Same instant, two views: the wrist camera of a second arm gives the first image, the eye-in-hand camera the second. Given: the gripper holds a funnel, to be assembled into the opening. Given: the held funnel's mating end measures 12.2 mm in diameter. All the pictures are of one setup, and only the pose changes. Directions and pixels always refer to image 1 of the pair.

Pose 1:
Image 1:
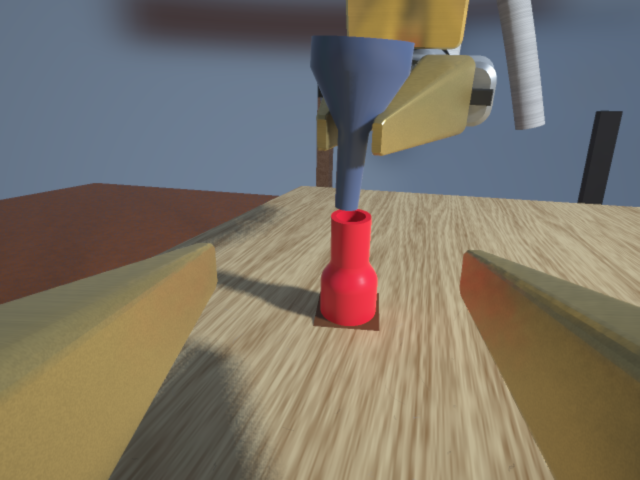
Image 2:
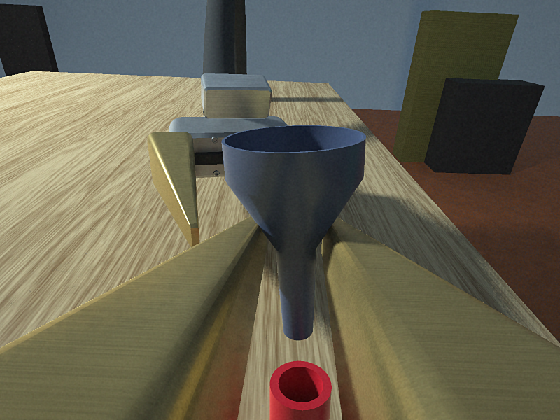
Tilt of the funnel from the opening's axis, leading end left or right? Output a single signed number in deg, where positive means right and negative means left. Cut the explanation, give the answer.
-4
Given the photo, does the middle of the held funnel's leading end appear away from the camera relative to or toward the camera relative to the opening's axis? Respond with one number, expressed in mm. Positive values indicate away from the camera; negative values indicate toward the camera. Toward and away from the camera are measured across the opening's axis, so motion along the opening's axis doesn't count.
-12.5
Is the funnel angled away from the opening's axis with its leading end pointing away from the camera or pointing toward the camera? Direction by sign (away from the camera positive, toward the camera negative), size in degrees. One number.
-3
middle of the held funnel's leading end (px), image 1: [346, 206]
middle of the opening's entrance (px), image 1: [351, 216]
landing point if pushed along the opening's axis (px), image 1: [345, 227]
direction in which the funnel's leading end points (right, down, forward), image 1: [-0.07, 0.91, 0.41]
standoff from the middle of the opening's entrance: 9.6 mm

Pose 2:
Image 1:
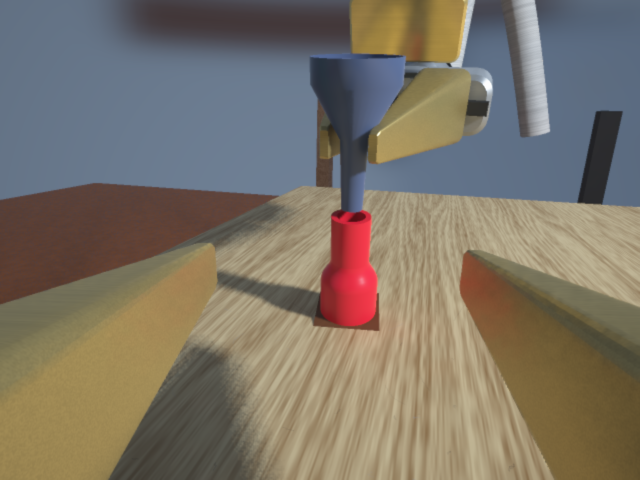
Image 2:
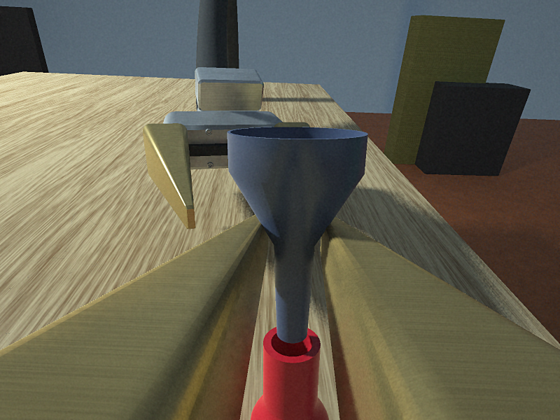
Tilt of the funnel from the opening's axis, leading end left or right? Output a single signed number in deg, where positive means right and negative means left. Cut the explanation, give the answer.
0
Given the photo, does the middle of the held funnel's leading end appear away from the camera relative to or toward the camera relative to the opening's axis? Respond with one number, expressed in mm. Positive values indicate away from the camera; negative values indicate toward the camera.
0.4
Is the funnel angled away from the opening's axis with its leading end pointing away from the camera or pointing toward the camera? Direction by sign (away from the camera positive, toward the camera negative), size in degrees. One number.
0
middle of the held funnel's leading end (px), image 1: [351, 208]
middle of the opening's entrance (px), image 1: [351, 216]
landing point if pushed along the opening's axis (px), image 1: [351, 215]
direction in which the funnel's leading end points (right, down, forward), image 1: [0.00, 0.89, 0.46]
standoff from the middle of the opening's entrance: 3.7 mm

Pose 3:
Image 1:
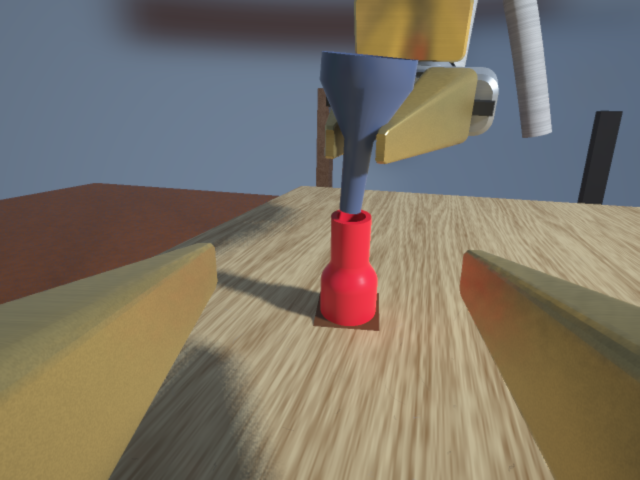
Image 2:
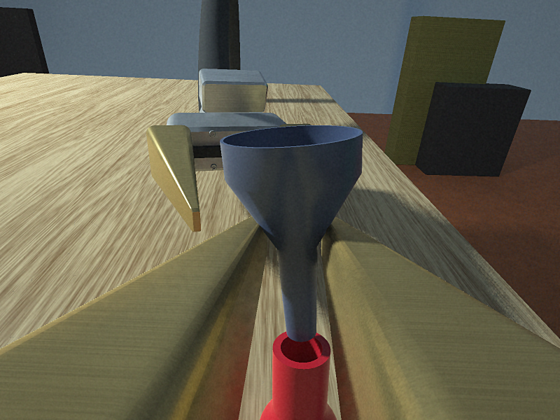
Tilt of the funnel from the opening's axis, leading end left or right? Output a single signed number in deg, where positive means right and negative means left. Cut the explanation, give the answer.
-5
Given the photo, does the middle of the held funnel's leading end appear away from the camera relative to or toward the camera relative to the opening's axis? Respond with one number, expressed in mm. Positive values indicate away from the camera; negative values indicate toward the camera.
-2.6
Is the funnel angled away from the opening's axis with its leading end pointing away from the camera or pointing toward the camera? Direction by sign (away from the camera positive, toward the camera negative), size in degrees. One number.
-2
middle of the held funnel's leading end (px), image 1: [350, 209]
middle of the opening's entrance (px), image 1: [351, 216]
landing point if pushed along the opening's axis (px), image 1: [349, 218]
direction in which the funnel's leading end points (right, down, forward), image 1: [-0.09, 0.90, 0.44]
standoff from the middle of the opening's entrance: 4.2 mm

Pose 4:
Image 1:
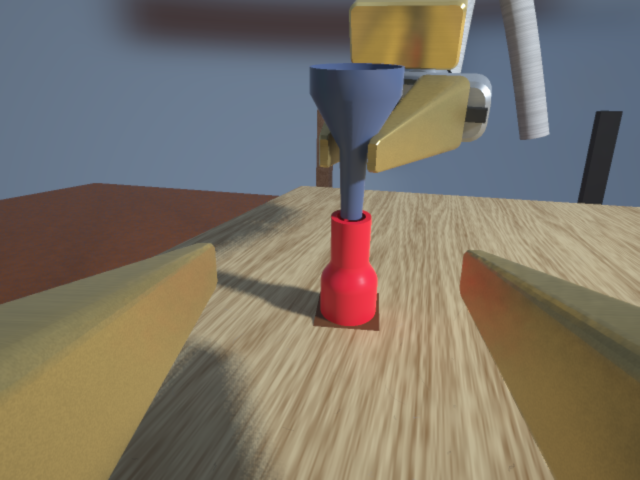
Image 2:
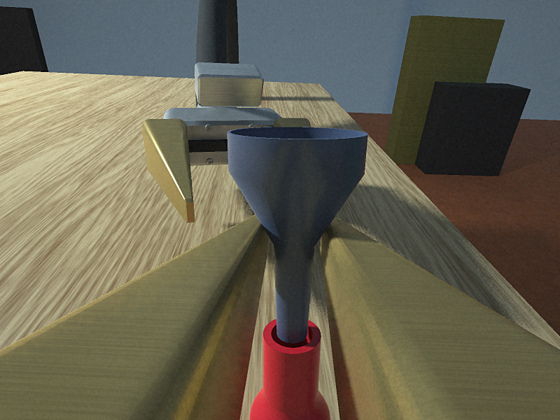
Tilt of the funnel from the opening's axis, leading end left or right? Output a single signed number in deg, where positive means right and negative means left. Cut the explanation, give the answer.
0
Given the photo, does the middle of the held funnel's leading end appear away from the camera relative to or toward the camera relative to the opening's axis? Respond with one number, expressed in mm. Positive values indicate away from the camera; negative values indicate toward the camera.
0.0
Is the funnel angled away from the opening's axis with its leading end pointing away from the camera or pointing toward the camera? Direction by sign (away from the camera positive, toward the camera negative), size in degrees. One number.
0
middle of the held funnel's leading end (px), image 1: [351, 215]
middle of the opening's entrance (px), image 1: [351, 216]
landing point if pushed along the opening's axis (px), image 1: [351, 216]
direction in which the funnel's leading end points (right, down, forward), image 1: [0.00, 0.89, 0.46]
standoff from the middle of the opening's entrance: 0.1 mm
